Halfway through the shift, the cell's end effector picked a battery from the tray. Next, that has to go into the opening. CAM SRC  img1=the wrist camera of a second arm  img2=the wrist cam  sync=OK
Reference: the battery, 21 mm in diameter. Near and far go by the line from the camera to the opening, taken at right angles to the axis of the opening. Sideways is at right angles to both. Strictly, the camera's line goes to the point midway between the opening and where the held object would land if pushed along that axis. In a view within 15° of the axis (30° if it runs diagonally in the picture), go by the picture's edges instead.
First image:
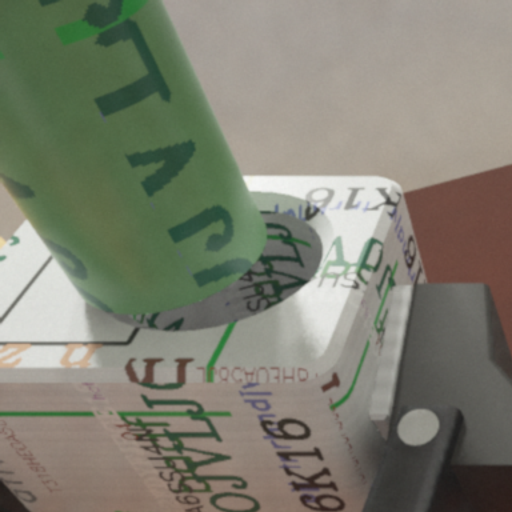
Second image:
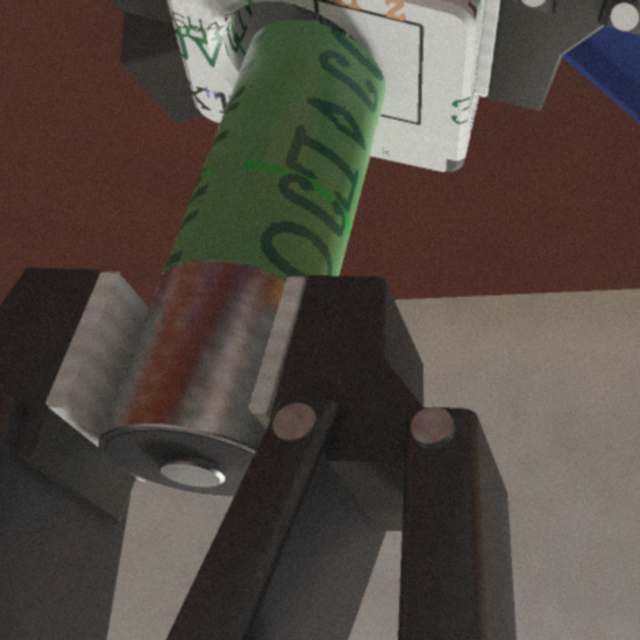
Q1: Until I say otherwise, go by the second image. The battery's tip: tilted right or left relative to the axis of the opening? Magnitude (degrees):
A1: left, 1°

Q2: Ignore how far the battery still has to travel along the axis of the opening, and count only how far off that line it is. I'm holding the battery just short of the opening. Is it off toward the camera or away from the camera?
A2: It's off toward the camera.

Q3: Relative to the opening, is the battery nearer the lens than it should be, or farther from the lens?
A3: Nearer

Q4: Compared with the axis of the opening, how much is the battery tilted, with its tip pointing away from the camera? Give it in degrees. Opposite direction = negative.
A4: 1
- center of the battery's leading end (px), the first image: [174, 256]
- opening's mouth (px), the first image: [217, 254]
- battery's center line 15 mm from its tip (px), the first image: [110, 142]
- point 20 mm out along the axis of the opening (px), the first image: [143, 99]
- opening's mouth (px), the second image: [297, 70]
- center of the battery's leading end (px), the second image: [319, 73]
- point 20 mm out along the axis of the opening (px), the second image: [263, 161]
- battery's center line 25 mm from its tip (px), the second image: [282, 190]
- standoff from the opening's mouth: 1 mm
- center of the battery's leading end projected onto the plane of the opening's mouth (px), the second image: [321, 67]
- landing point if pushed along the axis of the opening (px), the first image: [179, 264]

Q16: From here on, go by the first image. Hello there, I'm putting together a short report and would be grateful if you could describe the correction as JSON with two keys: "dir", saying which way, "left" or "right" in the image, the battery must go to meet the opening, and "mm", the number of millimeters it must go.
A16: {"dir": "right", "mm": 4}

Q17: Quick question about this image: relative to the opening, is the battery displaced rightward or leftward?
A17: It's displaced leftward.
